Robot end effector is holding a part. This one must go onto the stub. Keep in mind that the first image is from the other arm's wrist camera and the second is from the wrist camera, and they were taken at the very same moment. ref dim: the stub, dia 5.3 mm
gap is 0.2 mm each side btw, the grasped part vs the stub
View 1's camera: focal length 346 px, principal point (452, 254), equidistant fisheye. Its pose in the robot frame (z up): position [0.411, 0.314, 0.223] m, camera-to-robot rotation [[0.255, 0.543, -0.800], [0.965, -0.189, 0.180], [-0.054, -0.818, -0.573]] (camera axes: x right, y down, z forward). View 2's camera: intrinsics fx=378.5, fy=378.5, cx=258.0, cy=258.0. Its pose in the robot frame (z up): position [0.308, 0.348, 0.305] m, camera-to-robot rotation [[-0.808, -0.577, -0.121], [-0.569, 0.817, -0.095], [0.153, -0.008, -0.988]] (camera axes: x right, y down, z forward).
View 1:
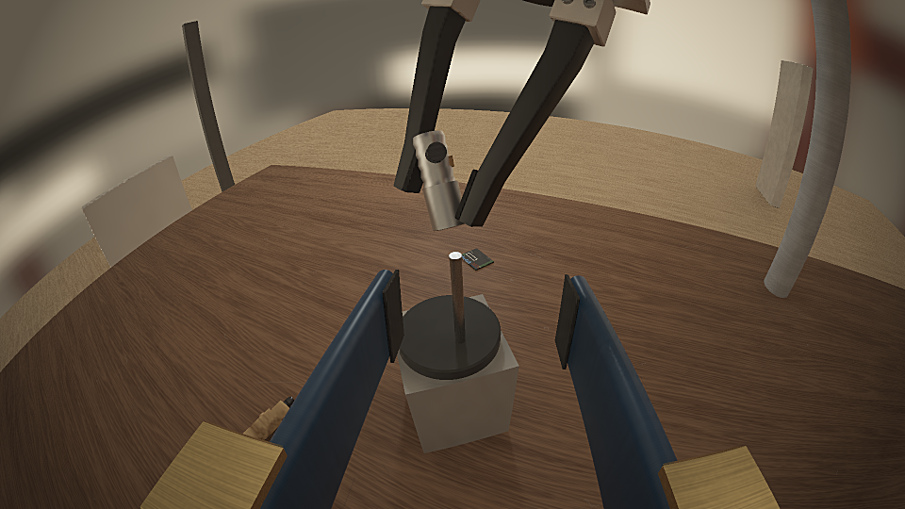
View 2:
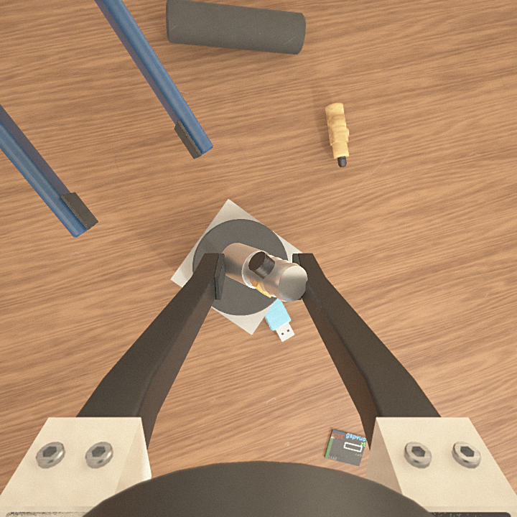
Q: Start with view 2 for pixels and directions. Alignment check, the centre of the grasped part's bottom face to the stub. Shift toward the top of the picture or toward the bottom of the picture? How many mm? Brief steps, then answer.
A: Leading end at (235, 260), stub at (231, 264)
Gap along the axis ≈ 14.8 mm
Pushed straight on, it lands at (232, 260)
Its miss has a component of 4.3 px toward the top of the picture
Scale that way ≈ 2.28 px/mm
Offset = 4.3 / 2.28 = 1.9 mm
=> down, 1.9 mm
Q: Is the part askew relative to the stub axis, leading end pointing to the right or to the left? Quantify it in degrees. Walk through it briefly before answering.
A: Leading end at (235, 260)
30 mm back along its center line: (279, 278)
If it were straight, that would be at (243, 259)
The difference has a component of 37.7 px to the right
At about 2.99 px/mm, that's 37.7 / 2.99 = 12.6 mm
Its rear end leans asin(12.6 / 30) = 25° that way, so its leading end points to the left
=> left, 25°
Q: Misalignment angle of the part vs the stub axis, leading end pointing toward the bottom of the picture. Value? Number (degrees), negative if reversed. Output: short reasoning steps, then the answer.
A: Leading end at (235, 260)
30 mm back along its center line: (279, 278)
If it were straight, that would be at (243, 259)
The difference has a component of 18.8 px toward the bottom of the picture
At about 3.04 px/mm, that's 18.8 / 3.04 = 6.2 mm
Its rear end leans asin(6.2 / 30) = 12° that way, so its leading end points toward the top of the picture
=> -12
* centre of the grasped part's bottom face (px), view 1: (450, 226)
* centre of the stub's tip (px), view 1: (455, 255)
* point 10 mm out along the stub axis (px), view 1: (454, 235)
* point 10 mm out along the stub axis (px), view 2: (233, 264)
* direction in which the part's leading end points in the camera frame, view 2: [-0.55, -0.20, 0.81]
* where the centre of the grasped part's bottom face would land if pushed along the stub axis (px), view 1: (452, 257)
